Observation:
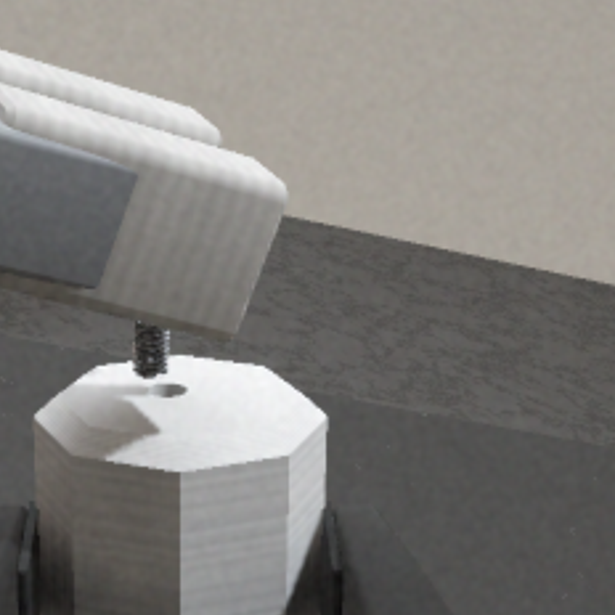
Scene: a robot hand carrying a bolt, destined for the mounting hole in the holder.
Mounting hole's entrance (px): (166, 390)
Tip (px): (150, 372)
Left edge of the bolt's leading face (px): (132, 372)
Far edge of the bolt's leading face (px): (150, 365)
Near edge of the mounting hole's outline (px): (166, 397)
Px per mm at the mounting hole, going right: 12.2
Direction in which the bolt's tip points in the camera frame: [-0.03, 0.90, 0.44]
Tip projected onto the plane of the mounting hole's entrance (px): (150, 391)
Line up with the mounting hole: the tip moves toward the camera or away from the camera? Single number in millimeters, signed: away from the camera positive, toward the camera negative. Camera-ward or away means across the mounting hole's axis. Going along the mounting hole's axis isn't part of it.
0.3
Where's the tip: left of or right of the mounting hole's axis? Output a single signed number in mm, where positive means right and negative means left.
-1.3
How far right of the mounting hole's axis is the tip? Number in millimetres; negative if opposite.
-1.3
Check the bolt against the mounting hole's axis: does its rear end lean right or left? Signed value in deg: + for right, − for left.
1.8
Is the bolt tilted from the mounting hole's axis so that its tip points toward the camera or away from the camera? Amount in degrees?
3.8° away
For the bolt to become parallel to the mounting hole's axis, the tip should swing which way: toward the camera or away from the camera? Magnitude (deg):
3.8° toward
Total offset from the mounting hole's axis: 1.4 mm
